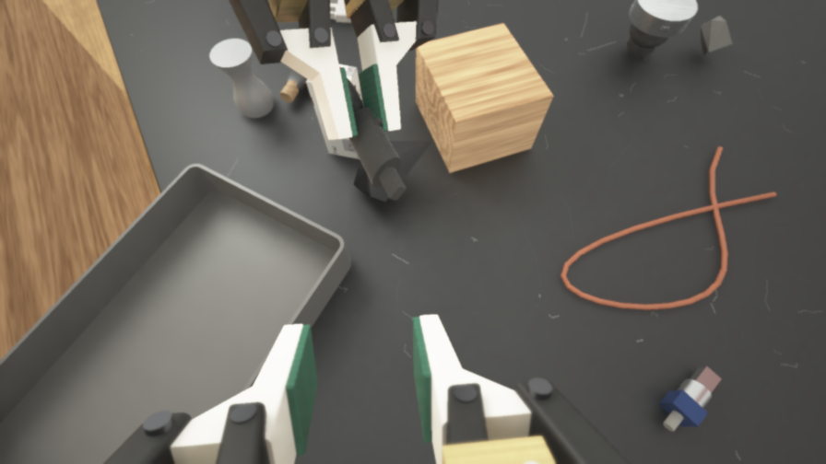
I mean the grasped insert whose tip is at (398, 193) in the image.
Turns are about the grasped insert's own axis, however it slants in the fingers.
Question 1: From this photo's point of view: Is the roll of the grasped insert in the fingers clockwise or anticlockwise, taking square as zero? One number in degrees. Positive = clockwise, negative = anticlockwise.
32
